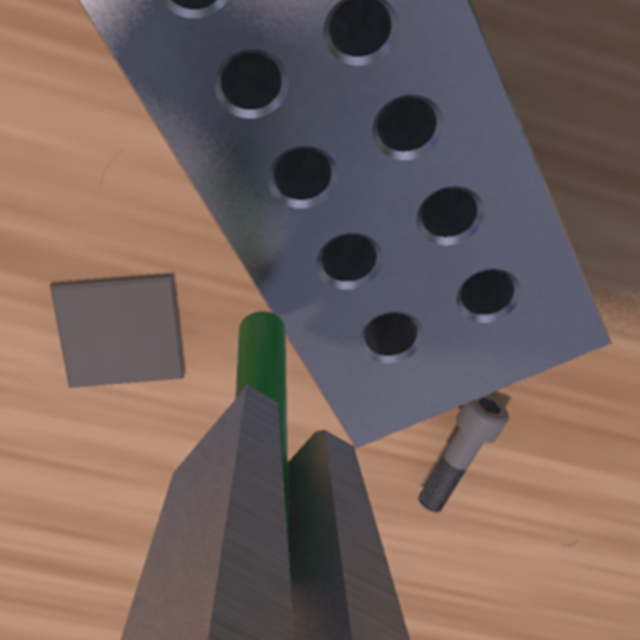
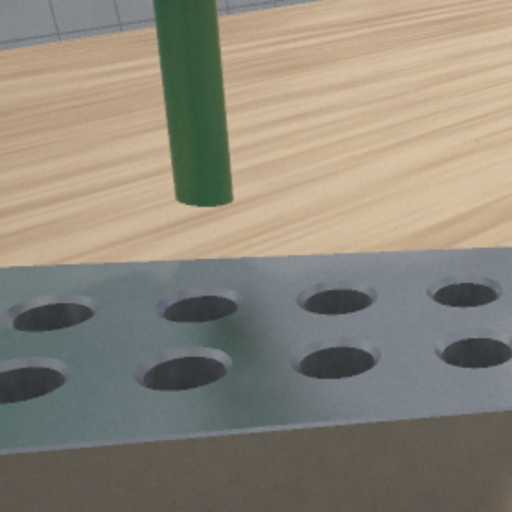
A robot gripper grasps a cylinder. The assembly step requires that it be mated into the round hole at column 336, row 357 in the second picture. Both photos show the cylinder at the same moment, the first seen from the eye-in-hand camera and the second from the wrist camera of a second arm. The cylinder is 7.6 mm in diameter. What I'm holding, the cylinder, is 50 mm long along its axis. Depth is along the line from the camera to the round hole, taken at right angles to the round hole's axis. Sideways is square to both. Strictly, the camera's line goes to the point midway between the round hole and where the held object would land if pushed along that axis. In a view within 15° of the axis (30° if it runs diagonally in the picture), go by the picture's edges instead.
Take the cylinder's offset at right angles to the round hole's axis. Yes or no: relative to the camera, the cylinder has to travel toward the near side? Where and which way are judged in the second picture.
Yes

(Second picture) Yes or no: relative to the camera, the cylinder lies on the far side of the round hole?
Yes

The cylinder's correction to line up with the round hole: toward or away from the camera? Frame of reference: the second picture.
Toward

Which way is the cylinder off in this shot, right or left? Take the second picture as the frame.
It's off to the left.

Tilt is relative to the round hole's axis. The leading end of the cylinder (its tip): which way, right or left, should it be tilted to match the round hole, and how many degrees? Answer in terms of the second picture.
Right, 5°

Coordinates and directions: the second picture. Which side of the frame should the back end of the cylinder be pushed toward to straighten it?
Left

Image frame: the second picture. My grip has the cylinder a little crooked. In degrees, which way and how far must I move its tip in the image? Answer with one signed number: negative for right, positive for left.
-5°

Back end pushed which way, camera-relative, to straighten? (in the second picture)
Toward the camera.

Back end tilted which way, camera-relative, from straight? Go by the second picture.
Away from the camera.
